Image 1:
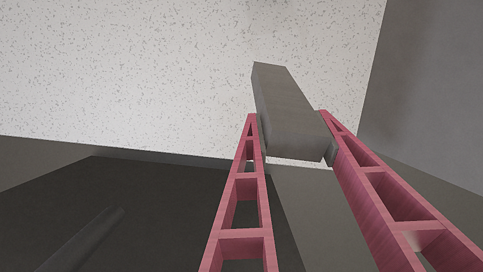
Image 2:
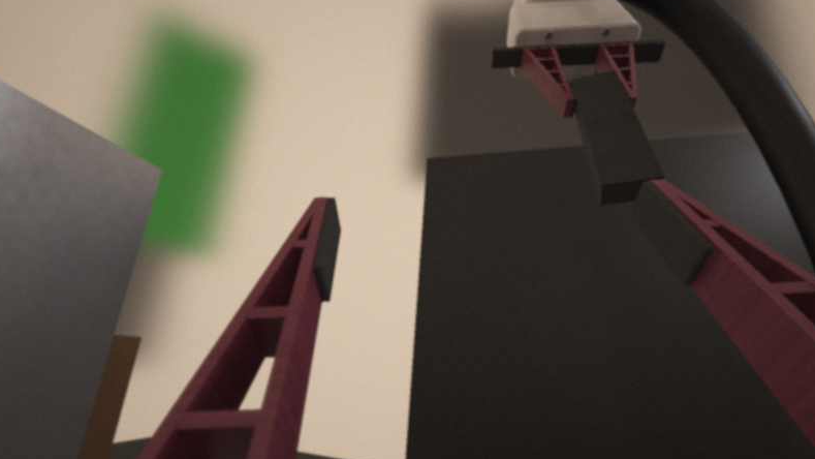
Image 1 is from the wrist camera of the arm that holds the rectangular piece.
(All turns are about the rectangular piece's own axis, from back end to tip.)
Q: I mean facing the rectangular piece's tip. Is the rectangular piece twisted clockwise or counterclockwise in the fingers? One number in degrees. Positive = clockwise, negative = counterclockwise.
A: -12.2

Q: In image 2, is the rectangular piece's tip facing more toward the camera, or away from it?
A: Toward
